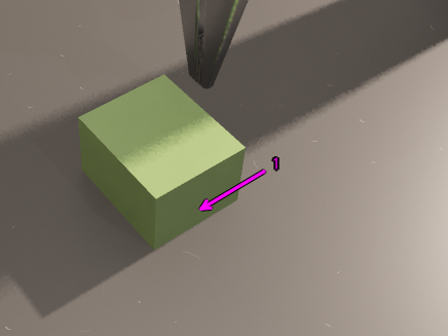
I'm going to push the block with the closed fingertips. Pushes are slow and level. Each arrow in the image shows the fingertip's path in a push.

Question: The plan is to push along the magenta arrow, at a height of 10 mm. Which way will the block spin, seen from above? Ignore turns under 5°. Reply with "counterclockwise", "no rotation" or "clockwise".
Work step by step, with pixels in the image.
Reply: The push goes from (264, 171) to (201, 208).
In the image, it goes mostly left.
The center of mass is at (159, 159). Projected to the push's height, it's at (158, 171).
The push's line passes below the center of mass.
Pushing left, below the center of mass, turns it clockwise.
Answer: clockwise
